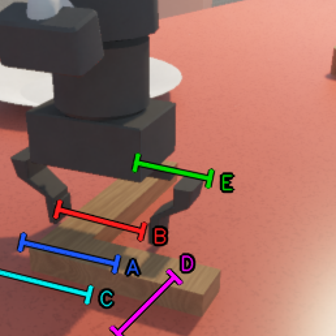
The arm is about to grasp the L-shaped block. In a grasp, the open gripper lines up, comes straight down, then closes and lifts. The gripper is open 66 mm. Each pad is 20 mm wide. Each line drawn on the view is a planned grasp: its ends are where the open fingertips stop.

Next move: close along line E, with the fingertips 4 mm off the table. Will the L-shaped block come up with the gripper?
Yes.
